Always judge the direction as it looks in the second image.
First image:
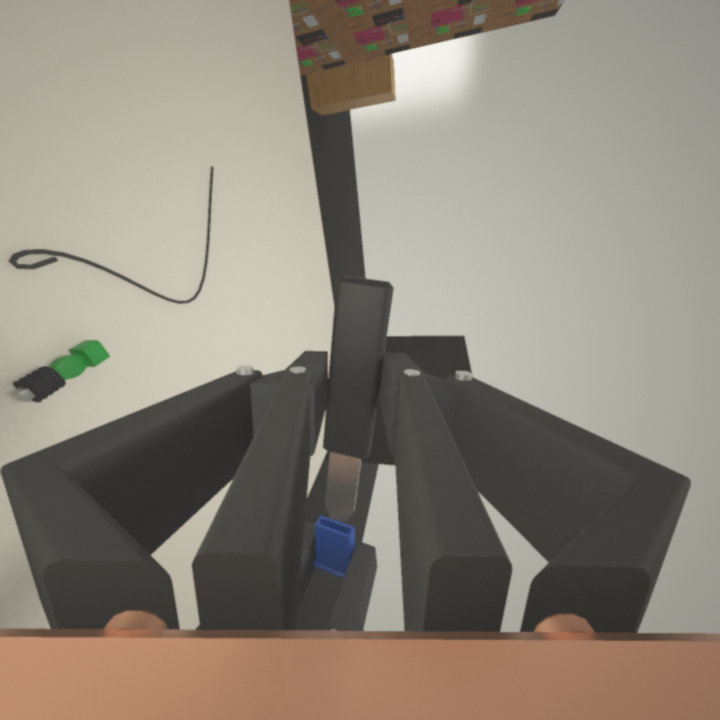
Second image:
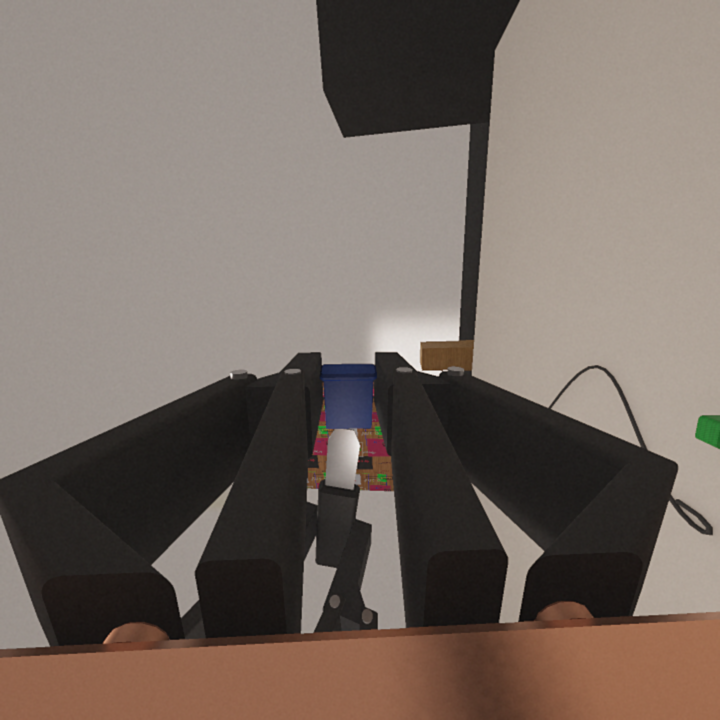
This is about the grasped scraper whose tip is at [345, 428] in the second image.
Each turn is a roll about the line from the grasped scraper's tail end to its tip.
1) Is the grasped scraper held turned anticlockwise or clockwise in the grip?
anticlockwise
